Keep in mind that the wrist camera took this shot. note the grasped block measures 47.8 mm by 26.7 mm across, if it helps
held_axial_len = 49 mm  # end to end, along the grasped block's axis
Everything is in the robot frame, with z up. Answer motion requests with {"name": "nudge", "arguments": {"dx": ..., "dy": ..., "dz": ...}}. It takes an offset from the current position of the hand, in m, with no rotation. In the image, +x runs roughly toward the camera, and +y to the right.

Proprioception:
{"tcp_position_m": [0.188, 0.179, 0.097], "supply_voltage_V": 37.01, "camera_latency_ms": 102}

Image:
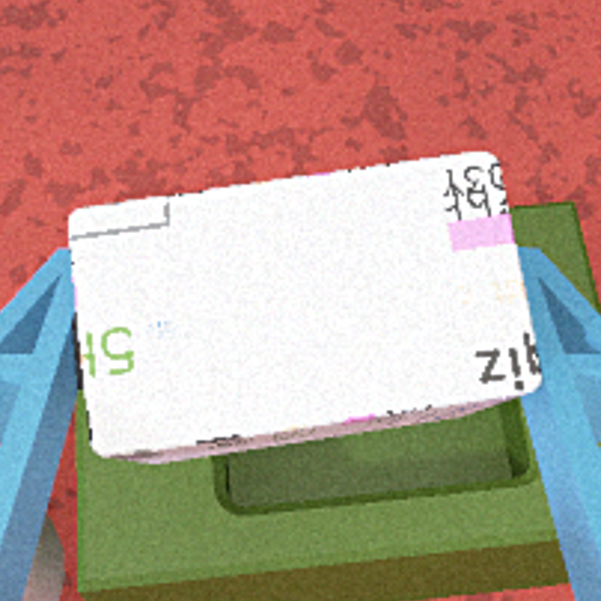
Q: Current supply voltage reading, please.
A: 37.01 V
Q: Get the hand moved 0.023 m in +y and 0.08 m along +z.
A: {"name": "nudge", "arguments": {"dx": 0.000, "dy": 0.023, "dz": 0.080}}
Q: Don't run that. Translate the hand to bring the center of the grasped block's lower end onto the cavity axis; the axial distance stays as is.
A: {"name": "nudge", "arguments": {"dx": -0.001, "dy": 0.012, "dz": 0.000}}
